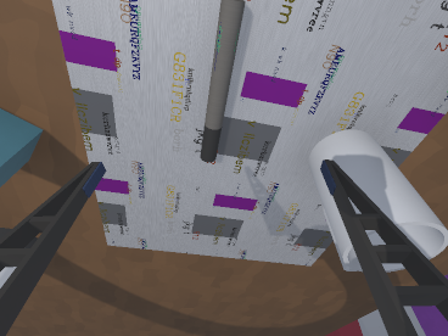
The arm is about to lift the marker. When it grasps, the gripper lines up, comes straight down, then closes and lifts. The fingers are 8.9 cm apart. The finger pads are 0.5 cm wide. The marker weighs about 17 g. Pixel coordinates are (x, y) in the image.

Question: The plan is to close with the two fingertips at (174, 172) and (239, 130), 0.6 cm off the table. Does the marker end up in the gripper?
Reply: No.
